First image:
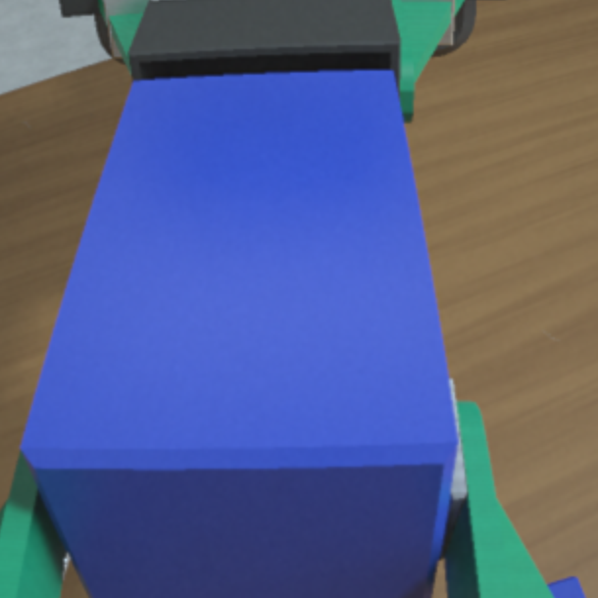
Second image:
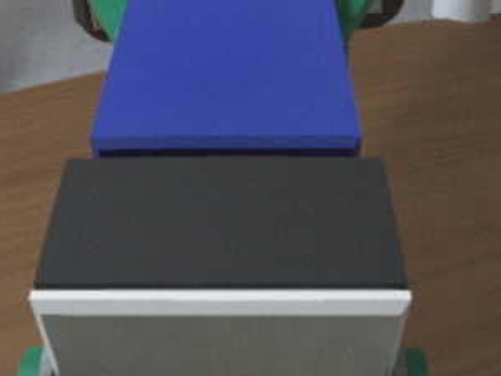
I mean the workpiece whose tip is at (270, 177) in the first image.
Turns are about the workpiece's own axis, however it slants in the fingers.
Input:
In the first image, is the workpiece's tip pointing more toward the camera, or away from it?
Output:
away
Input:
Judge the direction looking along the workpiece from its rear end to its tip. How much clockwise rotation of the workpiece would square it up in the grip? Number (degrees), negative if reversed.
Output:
+4
